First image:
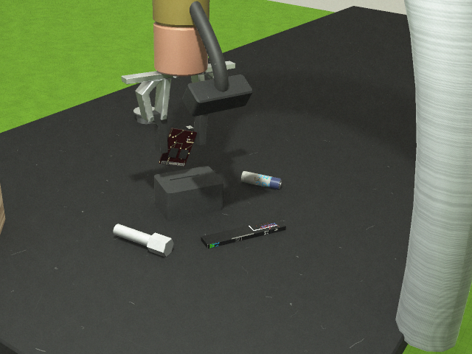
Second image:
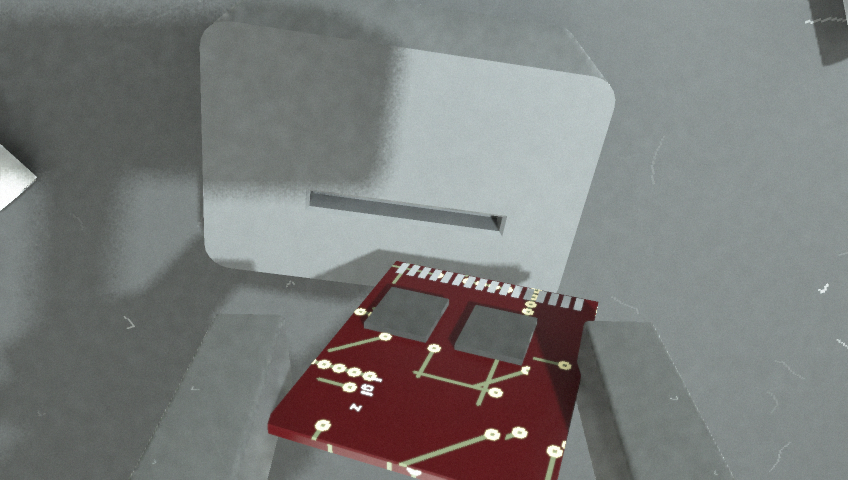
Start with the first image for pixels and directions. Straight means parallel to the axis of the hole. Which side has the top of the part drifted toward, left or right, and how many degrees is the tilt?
Right, 19°
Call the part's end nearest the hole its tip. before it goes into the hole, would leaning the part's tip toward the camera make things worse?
yes
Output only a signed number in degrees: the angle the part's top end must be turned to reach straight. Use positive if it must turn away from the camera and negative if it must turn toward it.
-7
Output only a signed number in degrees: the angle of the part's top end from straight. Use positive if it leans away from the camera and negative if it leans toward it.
7
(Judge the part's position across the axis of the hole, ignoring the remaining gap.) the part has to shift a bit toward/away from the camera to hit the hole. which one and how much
away, 4.3 mm
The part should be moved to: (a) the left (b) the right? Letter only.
b
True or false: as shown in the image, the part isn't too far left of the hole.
False
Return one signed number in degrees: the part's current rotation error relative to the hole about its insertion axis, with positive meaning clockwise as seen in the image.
-8
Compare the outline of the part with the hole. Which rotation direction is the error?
Counterclockwise
